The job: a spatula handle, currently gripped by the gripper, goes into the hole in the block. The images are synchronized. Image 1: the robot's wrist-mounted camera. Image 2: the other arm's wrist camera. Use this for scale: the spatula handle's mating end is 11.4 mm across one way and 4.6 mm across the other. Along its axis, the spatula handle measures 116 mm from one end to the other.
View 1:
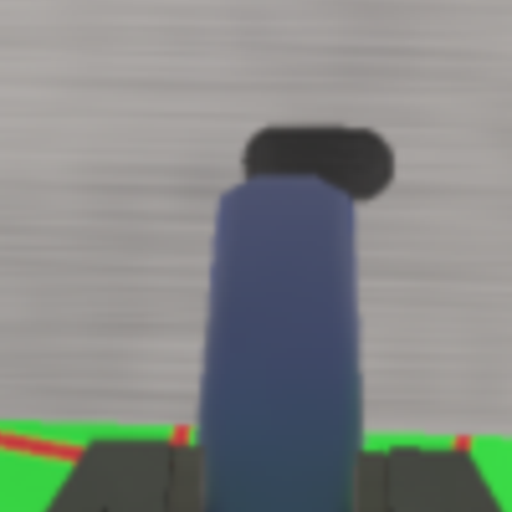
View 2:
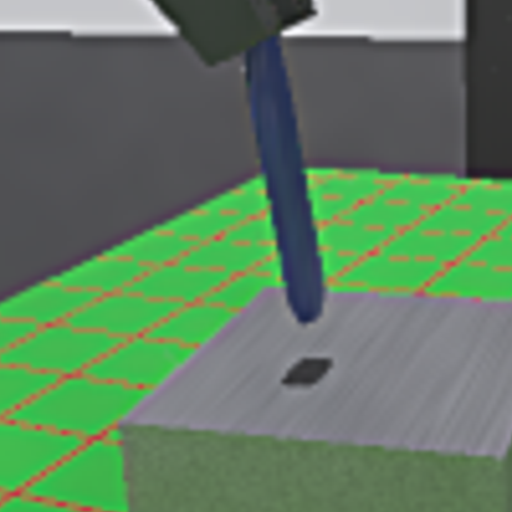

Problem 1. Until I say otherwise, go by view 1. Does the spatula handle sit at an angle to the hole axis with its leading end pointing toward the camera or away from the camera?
toward
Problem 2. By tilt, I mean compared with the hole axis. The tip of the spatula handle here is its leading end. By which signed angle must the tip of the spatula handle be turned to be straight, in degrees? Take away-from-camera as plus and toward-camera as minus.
+7.1°
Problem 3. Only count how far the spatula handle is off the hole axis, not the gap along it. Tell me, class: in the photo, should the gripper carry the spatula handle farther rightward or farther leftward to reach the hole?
It should carry it farther rightward.
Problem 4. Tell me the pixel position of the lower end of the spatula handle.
(286, 191)
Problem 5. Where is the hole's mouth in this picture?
(318, 163)
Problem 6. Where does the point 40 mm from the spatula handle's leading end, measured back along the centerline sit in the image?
(279, 454)
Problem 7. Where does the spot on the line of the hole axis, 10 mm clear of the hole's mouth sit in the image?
(319, 199)
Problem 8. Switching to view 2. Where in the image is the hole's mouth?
(307, 371)
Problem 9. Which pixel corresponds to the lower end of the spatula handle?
(311, 317)
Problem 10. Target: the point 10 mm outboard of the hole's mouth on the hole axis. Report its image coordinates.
(304, 317)
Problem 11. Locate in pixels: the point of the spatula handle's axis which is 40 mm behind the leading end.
(268, 88)
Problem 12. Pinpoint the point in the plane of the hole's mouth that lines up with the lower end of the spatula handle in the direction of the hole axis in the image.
(314, 366)
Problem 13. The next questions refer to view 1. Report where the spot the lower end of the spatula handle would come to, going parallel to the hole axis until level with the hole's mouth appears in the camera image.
(287, 159)
